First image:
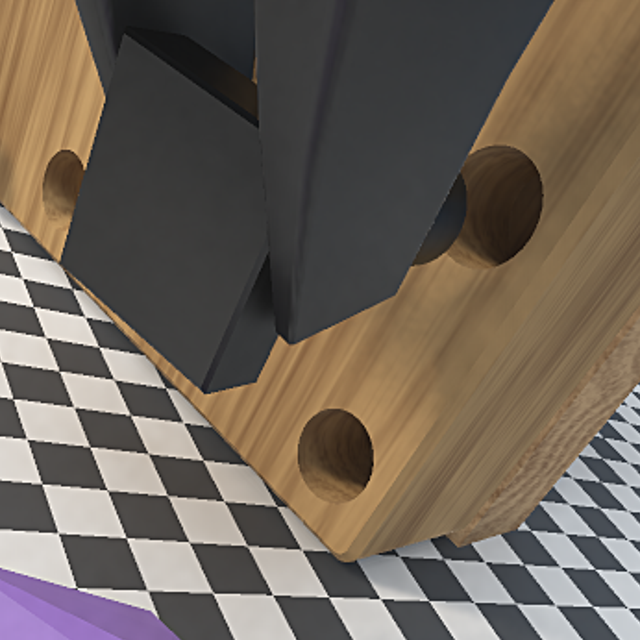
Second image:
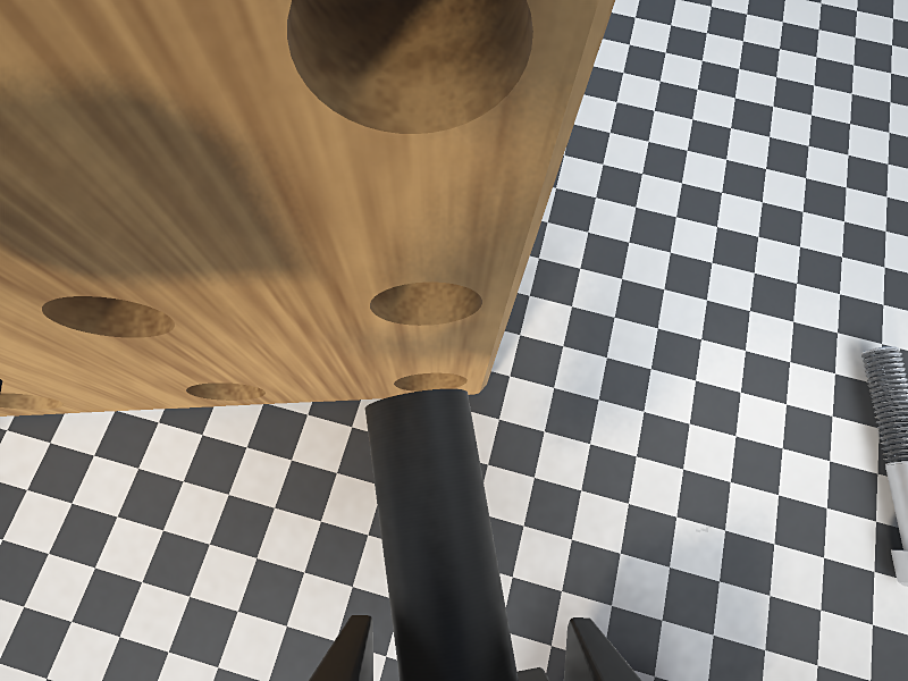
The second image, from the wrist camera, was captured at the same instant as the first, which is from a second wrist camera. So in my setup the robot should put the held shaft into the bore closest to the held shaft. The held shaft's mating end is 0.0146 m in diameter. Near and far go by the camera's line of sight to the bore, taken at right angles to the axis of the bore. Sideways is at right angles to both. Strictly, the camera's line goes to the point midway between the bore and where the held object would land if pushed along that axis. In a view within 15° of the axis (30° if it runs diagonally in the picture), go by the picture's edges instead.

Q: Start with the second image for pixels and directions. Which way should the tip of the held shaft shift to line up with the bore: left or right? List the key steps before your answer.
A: Leading end at (416, 401), bore at (426, 305)
Gap along the axis ≈ 13.6 mm
Pushed straight in, it lands at (413, 311)
Its miss has a component of 12.9 px left
Scale that way ≈ 6.84 px/mm
Offset = 12.9 / 6.84 = 1.9 mm
Answer: right
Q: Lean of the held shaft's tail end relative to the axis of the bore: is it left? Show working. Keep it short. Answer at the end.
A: Leading end at (416, 401)
30 mm back along its center line: (451, 631)
If it were straight, that would be at (425, 637)
The difference has a component of 27.1 px right
At about 7.95 px/mm, that's 27.1 / 7.95 = 3.4 mm
Its tail end leans asin(3.4 / 30) = 7° that way, so its leading end points left
Answer: no
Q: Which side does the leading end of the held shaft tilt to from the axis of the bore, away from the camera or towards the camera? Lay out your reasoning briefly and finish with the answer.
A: If it were straight, the held shaft would be seen about 77° from end-on
It's seen about 80° from end-on
Its tail end leans 80 - 77 = 3° away from the camera, so its leading end points towards the camera
Answer: towards
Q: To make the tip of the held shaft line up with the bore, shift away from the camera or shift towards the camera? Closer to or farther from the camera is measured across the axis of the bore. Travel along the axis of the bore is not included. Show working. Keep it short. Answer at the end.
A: The second image: leading end at (416, 401), bore at (426, 305)
The first image: leading end at (415, 207), bore at (487, 208)
Let g be the gap along the axis, d the offset away from the second image's camera, and s the offset to the right in the second image
s ≈ -1.9 mm
In the second image it looks 13.4 mm out along the axis: 0.92 g + 0.38 d = 13.4
In the first image it looks 1.3 mm across the axis (down is positive): 0.93 d + 0.37 s = 1.3
Solving: g = 13.7 mm, d = 2.2 mm
Answer: towards
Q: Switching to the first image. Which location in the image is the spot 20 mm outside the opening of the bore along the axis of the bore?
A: (406, 195)
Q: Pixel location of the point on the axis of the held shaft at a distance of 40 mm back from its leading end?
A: (220, 215)
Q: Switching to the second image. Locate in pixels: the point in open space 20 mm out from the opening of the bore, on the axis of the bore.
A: (432, 444)
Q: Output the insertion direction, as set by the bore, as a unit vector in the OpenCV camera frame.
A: [-0.05, -0.95, 0.30]
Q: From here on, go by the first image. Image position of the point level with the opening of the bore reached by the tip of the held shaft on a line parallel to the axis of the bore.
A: (468, 215)
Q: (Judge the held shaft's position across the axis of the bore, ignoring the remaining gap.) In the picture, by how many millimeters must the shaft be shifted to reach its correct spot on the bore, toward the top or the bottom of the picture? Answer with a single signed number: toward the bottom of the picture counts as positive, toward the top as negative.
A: -1.3 mm
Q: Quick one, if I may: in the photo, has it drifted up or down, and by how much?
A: Down, 1.3 mm
